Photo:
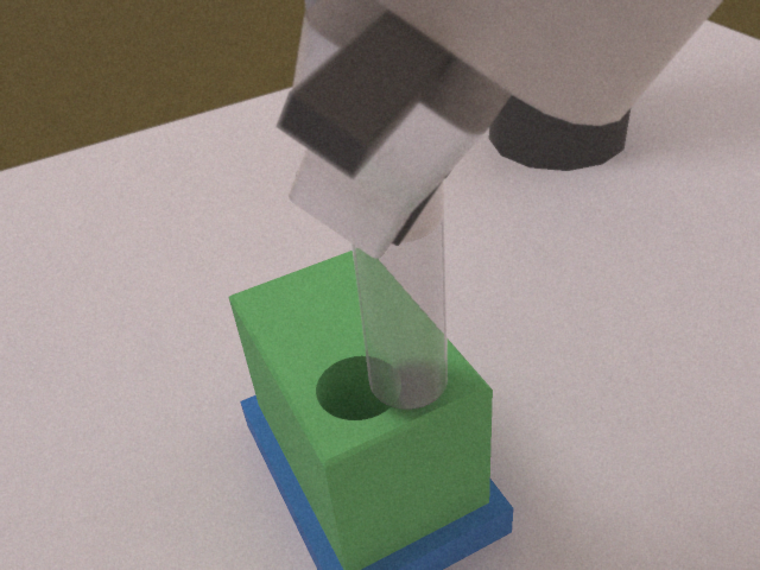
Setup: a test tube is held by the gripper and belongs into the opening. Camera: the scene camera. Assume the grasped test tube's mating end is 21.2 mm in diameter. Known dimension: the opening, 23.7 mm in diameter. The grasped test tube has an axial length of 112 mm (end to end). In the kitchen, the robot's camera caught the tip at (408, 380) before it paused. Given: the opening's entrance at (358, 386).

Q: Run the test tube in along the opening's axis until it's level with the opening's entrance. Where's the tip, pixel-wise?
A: (409, 387)
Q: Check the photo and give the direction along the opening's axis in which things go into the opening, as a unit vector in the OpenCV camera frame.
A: [0.08, 0.76, 0.64]
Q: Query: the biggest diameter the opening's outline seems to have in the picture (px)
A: 86 px
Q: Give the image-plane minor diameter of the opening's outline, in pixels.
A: 64 px
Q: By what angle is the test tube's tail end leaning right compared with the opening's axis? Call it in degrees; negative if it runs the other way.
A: 0
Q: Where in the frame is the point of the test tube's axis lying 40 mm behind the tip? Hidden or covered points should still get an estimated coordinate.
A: (400, 267)
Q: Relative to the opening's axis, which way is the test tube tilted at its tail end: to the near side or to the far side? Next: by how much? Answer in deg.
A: near side, 1°
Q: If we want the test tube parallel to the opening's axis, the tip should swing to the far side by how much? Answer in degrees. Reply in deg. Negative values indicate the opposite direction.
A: -1
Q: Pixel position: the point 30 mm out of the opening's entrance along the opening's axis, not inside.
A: (346, 305)
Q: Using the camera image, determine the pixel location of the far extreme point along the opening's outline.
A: (356, 356)
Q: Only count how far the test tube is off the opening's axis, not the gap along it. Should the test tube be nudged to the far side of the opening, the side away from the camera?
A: Yes
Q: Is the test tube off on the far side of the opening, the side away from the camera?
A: No
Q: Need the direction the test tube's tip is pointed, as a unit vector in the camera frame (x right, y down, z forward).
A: [0.08, 0.75, 0.66]
